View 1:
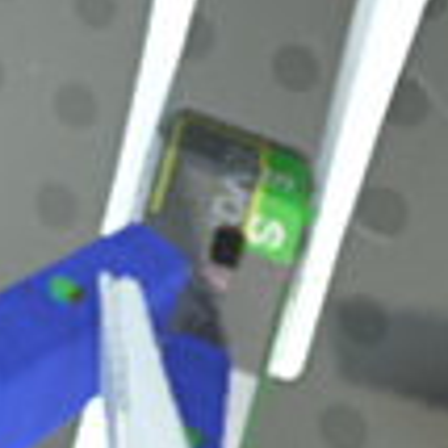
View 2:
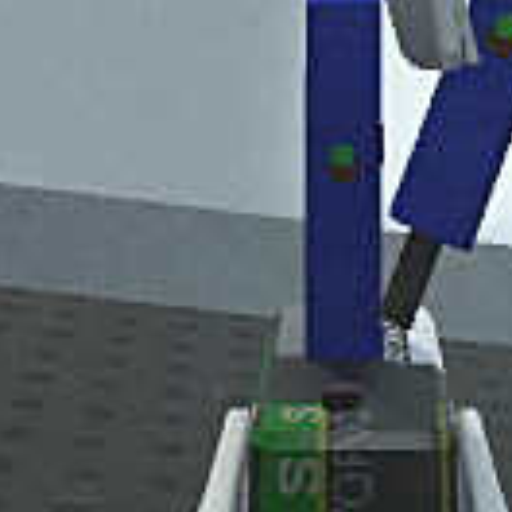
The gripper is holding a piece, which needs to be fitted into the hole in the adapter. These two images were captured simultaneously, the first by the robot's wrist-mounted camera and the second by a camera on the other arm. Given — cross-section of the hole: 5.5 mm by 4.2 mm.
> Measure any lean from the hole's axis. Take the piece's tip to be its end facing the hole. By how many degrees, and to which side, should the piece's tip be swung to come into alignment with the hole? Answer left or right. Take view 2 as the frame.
22 degrees, right

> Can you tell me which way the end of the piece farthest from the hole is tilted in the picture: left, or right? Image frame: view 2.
Right

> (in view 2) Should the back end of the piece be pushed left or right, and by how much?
Left, 22°

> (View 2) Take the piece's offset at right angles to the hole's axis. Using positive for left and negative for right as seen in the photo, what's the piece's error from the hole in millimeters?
-5.5 mm

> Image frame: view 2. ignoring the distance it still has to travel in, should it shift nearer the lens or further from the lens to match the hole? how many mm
nearer the lens, 1.1 mm
